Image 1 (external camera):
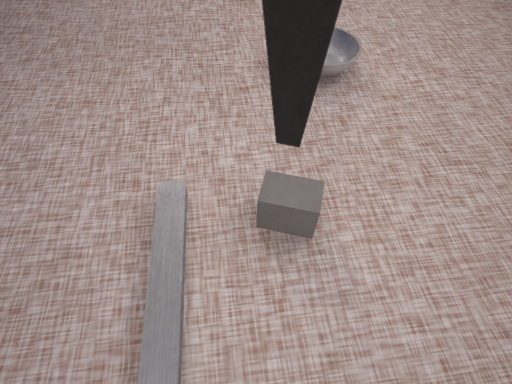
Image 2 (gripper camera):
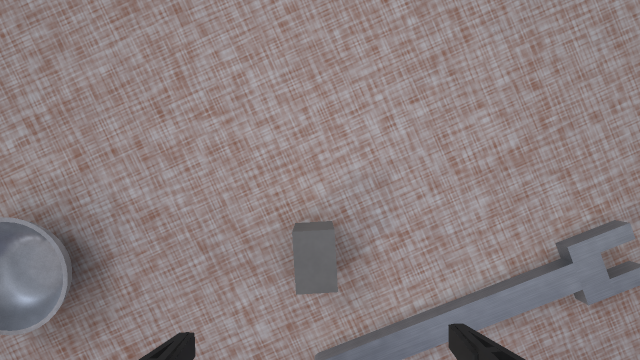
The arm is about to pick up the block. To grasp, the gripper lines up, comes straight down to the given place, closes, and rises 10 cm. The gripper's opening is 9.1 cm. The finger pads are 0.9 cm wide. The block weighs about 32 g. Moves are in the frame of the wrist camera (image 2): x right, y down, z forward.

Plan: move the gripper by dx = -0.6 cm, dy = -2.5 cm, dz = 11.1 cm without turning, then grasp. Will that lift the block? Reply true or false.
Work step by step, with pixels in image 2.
Open fingertips: [246, 228] and [377, 224]
Their height above the table: 1.4 cm
Way in: clear.
The fingers overlap it by 1.8 cm from their tips.
Width at the pads: 2.6 cm
Once gripped, the pads press on it head-on.
Weight: about 32 g
Center of mass: [315, 255], 1.9 cm horizontally from the middle of where it's gripped
The pads can hold that.
Answer: true

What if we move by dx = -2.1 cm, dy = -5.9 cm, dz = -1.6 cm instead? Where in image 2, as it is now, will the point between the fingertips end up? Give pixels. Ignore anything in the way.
[255, 174]

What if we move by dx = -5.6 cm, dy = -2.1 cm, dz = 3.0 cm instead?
[198, 260]
